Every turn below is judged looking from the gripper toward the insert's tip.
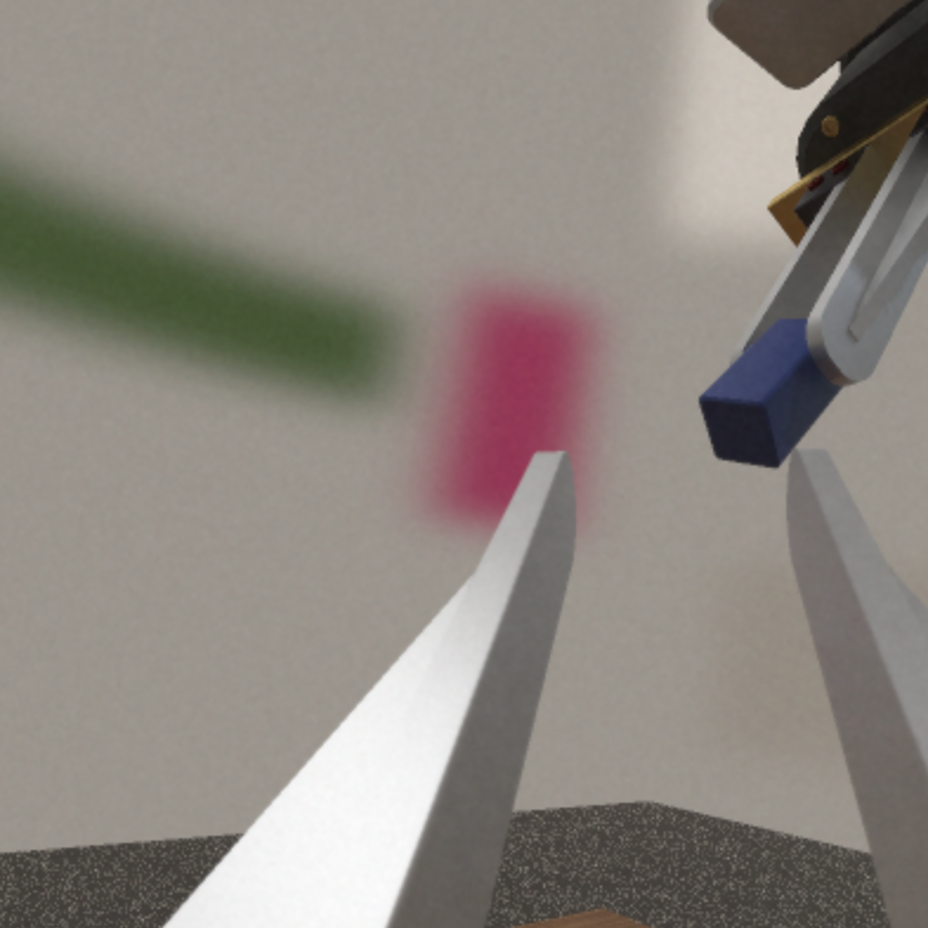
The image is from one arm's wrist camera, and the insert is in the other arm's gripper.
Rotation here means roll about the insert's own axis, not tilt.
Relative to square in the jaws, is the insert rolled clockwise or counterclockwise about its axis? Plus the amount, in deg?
24 degrees counterclockwise
